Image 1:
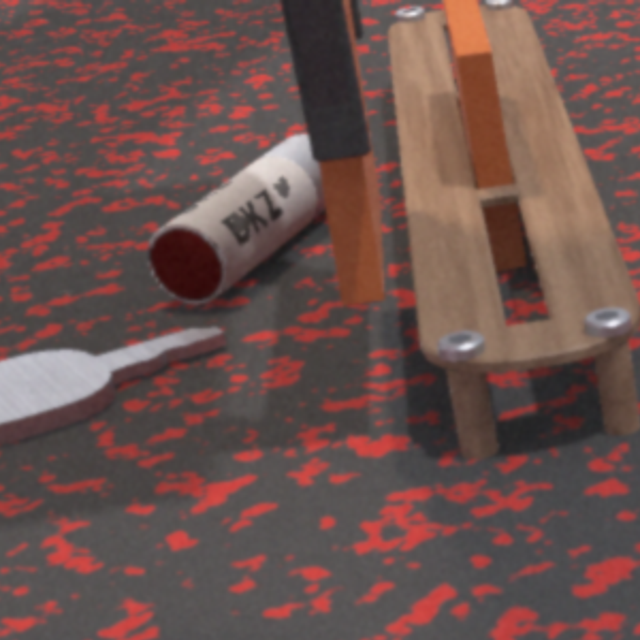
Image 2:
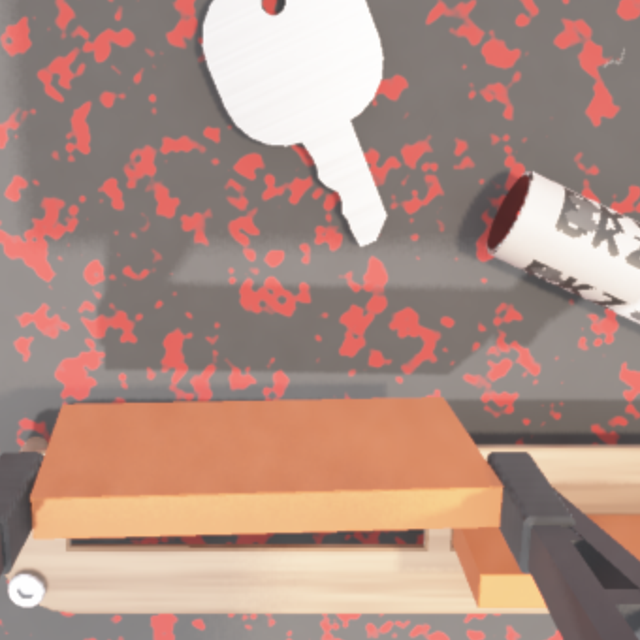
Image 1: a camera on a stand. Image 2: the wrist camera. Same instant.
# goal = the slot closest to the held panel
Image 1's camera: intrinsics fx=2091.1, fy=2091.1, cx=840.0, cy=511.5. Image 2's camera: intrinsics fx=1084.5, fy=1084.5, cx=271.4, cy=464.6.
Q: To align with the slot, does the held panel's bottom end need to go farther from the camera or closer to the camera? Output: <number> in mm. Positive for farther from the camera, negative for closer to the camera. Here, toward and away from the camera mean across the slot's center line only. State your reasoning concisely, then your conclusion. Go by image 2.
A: Image 2: leading end at x=254, y=417, slot at x=247, y=532
Image 1: leading end at x=363, y=247, slot at x=511, y=252
Let g be the gap along the axis, d the offset away from image 2's camera, and s the offset to the right in image 2
s ≈ 0.6 mm
In image 2 it looks -18.4 mm out along the axis: 0.4 g + 0.92 d = -18.4
In image 1 it looks 3.9 mm out along the axis: 0.95 g + 0.32 s = 3.9
Solving: g = 3.9 mm, d = -21.7 mm
So: +21.7

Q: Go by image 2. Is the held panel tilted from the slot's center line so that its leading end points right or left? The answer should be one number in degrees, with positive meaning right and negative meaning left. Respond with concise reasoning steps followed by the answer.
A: Leading end at x=254, y=417
30 mm back along its center line: x=266, y=491
If it were straight, that would be at x=252, y=485
The difference has a component of 14.0 px right
At about 7.44 px/mm, that's 14.0 / 7.44 = 1.9 mm
Its tail end leans asin(1.9 / 30) = 4° that way, so its leading end points left
So: -4

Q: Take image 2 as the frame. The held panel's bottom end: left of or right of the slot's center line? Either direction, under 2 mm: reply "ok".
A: ok

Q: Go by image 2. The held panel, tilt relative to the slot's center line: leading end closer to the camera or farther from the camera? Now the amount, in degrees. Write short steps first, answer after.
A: If it were straight, the held panel would be seen about 18° from end-on
It's seen about 20° from end-on
Its tail end leans 20 - 18 = 2° farther from the camera, so its leading end points closer to the camera
So: 2 degrees closer
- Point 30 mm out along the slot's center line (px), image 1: x=479, y=57
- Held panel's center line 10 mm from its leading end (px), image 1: x=352, y=182
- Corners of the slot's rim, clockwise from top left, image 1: x=479, y=197, x=516, y=191, x=550, y=318, x=506, y=325
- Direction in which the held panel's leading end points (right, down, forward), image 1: [0.07, 0.92, 0.39]
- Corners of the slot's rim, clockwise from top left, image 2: x=66, y=515, x=427, y=515, x=425, y=548, x=69, y=548
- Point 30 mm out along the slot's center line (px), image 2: x=244, y=615
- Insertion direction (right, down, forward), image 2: [-0.01, -0.34, 0.94]
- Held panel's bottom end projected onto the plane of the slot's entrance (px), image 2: x=255, y=410
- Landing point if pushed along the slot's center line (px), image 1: x=367, y=271

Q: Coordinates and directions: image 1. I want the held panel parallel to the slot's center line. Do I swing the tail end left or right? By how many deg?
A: 2 degrees left

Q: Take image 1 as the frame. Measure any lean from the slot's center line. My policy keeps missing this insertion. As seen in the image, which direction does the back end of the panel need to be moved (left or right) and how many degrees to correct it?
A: Left, 2 degrees
